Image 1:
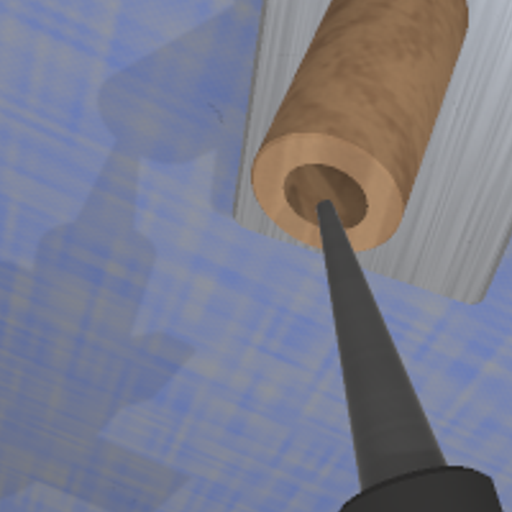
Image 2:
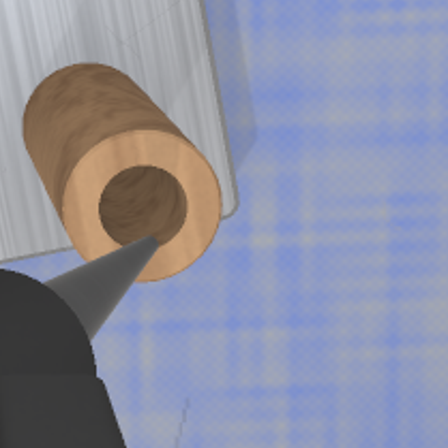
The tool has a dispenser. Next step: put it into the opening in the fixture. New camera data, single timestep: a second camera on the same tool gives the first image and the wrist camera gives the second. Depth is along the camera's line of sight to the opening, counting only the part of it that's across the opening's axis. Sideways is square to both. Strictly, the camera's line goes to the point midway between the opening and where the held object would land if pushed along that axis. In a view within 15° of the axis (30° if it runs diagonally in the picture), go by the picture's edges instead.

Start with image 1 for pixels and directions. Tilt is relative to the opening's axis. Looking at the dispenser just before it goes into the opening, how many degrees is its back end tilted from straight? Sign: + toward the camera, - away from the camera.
-3°
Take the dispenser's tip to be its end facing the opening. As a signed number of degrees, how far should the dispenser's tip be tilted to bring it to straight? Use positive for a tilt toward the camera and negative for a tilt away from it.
-3°
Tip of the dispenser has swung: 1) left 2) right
1
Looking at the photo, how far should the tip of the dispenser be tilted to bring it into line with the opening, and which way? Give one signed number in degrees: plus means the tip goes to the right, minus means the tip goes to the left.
31°
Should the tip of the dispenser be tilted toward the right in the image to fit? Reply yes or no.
yes
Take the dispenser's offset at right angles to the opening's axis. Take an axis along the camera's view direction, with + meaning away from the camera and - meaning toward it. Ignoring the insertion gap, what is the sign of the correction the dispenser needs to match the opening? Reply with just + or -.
+
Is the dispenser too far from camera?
No
